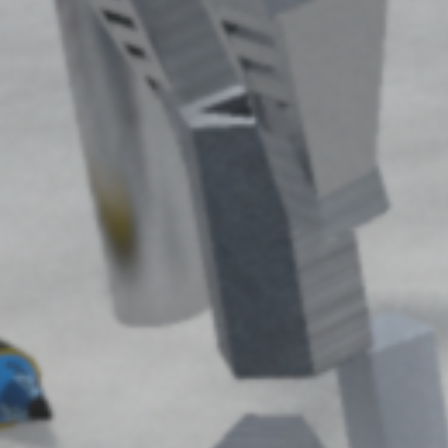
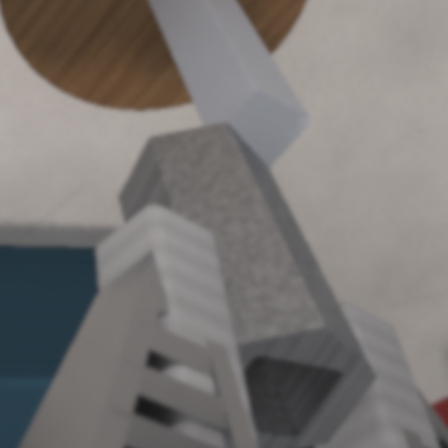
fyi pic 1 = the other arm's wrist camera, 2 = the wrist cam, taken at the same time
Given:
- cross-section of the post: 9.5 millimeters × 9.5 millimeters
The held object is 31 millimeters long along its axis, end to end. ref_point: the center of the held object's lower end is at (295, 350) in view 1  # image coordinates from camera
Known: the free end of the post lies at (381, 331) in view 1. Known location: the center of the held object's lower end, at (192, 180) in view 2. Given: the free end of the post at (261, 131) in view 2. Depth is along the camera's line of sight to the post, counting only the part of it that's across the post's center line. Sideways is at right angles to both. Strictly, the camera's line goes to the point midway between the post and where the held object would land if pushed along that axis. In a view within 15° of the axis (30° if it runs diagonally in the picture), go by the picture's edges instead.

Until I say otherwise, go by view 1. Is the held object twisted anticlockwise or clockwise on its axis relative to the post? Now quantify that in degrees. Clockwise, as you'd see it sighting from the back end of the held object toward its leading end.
anticlockwise, 13°

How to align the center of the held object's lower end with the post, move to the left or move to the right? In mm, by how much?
right, 11 mm

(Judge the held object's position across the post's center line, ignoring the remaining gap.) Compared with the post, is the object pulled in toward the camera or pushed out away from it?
Pulled in
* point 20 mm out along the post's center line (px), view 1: (356, 174)
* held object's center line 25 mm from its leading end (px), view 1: (262, 152)
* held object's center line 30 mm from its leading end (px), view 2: (272, 387)
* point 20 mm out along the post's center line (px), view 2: (324, 250)
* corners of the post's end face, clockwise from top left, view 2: (256, 88), (313, 119), (265, 172), (209, 143)
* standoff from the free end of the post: 0 mm
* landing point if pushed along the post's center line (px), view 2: (192, 179)
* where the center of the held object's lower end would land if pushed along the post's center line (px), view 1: (295, 352)
